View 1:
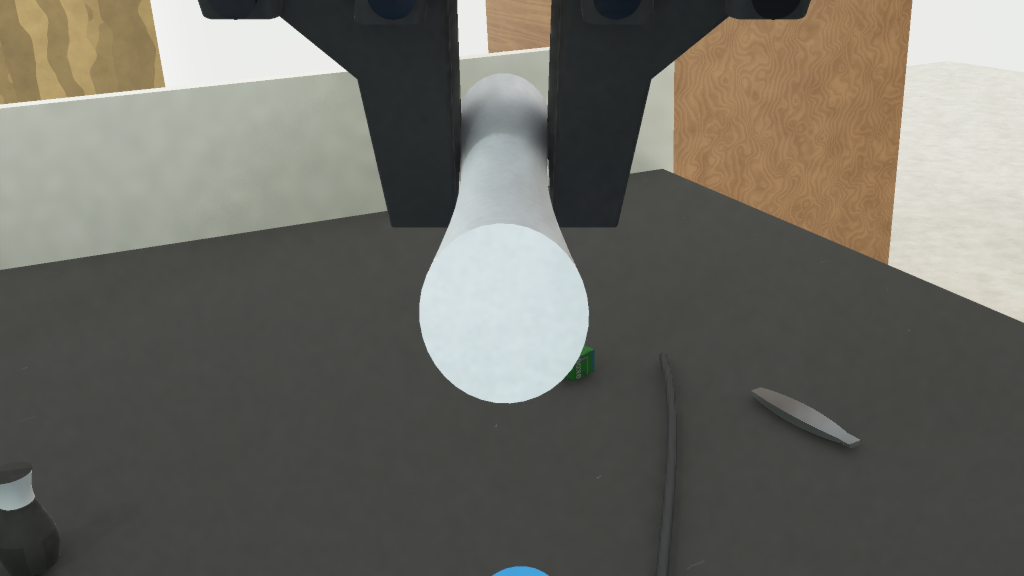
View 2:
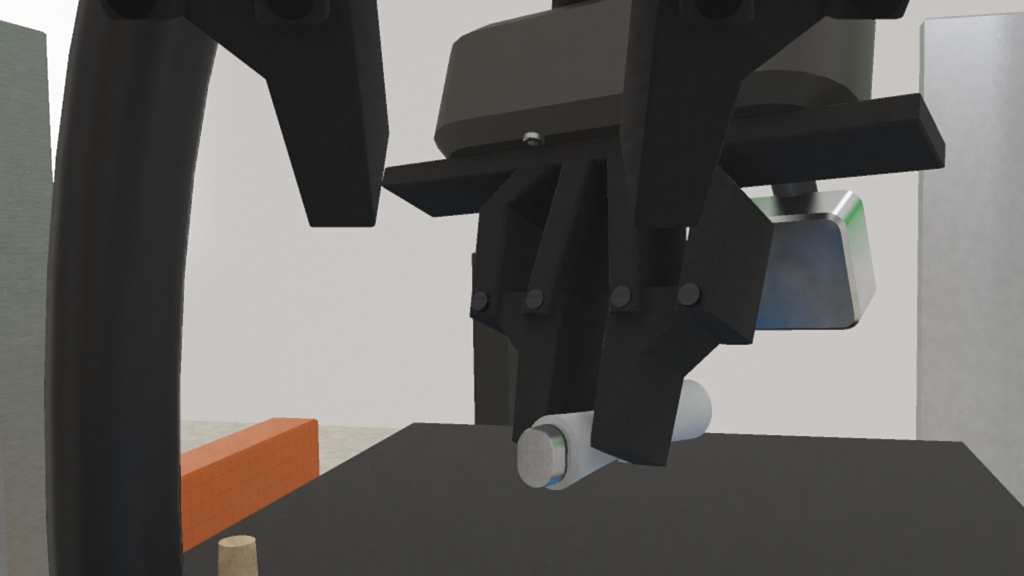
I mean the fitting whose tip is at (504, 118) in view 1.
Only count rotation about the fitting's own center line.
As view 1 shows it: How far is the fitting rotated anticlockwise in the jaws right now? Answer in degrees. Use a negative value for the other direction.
+4
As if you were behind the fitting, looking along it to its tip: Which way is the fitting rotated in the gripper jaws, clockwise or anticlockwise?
anticlockwise
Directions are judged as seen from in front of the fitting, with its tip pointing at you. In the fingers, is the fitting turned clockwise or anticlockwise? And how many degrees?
4 degrees clockwise
